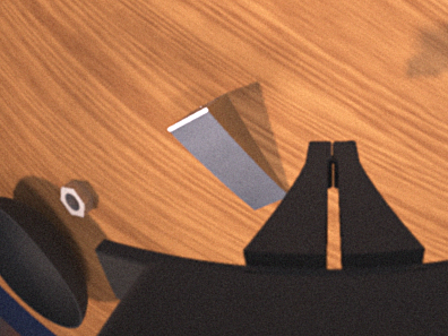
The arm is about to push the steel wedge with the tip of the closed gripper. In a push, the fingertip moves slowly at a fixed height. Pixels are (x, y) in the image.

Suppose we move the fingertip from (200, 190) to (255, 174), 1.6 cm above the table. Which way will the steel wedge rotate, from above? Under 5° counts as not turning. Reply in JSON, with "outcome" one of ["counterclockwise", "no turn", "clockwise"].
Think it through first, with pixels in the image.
In the image, it goes mostly right.
The center of mass is at (225, 146).
The push's line passes below the center of mass.
Pushing right, below the center of mass, turns it counterclockwise.
Answer: {"outcome": "counterclockwise"}
